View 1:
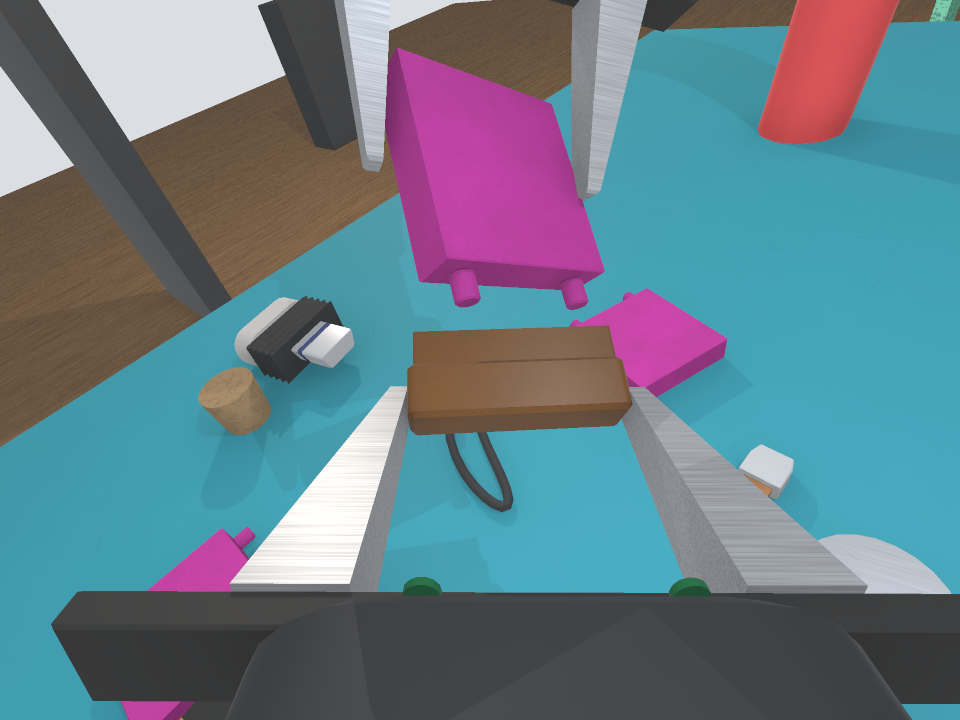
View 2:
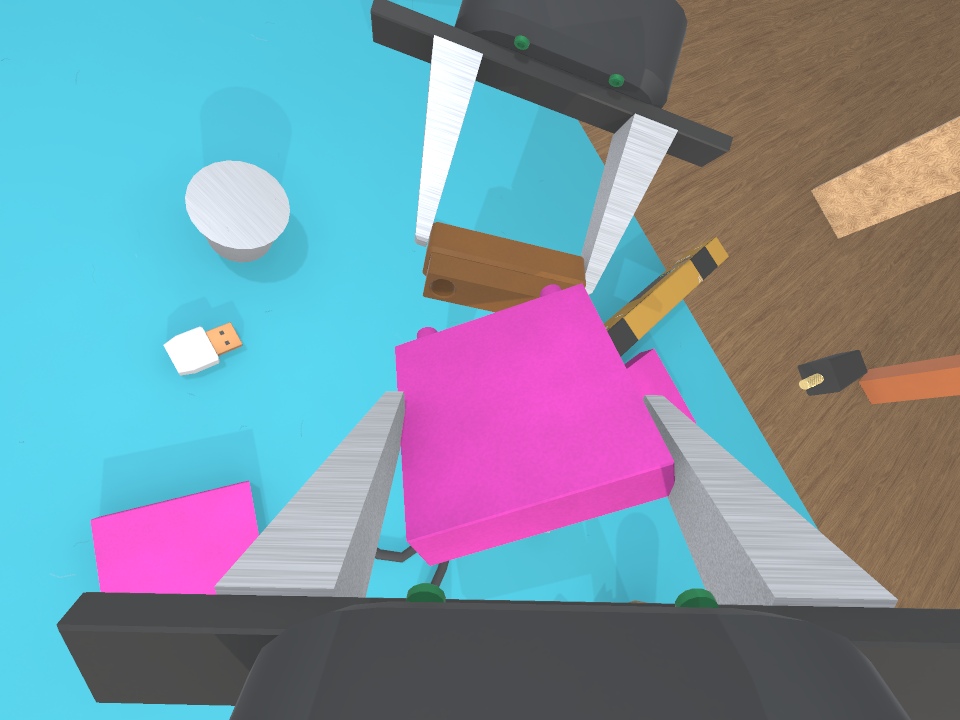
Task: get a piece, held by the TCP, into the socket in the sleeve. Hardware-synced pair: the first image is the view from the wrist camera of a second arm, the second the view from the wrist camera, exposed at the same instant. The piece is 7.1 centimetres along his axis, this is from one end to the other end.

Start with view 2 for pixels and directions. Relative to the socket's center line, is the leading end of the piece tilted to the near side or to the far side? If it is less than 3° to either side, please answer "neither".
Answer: Far side

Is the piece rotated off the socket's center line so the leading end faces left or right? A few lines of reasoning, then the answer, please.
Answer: Leading end at [488, 313]
50 mm back along its center line: [522, 441]
If it were straight, that would be at [476, 460]
The difference has a component of 44.0 px right
At about 4.0 px/mm, that's 44.0 / 4.0 = 11.0 mm
Its rear end leans asin(11.0 / 50) = 13° that way, so its leading end points left
Answer: Left

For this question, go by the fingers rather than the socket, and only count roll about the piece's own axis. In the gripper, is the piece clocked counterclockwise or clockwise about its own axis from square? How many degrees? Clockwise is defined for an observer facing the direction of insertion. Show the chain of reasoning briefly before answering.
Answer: Across its leading end, its midline runs from [417, 337] to [560, 288]
Square in the fingers, that would run from [412, 320] to [561, 305]
So it's rolled about 17° counterclockwise
Answer: 17° counterclockwise

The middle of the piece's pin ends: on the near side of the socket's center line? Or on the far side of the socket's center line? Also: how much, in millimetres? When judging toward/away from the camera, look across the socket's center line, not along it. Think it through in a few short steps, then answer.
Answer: View 2: leading end at [488, 313], socket at [502, 302]
View 1: leading end at [527, 304], socket at [510, 339]
Let g be the gap along the axis, d the offset away from view 2's camera, and s the offset to the right in view 2
s ≈ -4.5 mm
In view 2 it looks 3.7 mm out along the axis: 0.74 g + 0.67 d + 0.01 s = 3.7
In view 1 it looks 9.0 mm out along the axis: 0.87 g - 0.45 d + 0.18 s = 9.0
Solving: g = 9.0 mm, d = -4.4 mm
Answer: 4.4 mm to the near side

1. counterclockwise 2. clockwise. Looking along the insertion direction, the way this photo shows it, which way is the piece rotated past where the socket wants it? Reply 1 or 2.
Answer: 1

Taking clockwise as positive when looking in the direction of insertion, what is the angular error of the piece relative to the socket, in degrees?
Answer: -30°
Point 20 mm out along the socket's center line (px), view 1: [503, 279]
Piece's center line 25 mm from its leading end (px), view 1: [506, 224]
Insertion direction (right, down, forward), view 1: [0.07, 0.88, -0.47]
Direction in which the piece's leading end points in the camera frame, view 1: [0.23, 0.94, -0.24]
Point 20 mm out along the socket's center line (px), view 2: [500, 350]
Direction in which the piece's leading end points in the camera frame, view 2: [-0.16, -0.68, 0.71]
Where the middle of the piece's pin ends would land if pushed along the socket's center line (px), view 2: [489, 292]
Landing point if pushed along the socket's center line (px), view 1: [531, 332]
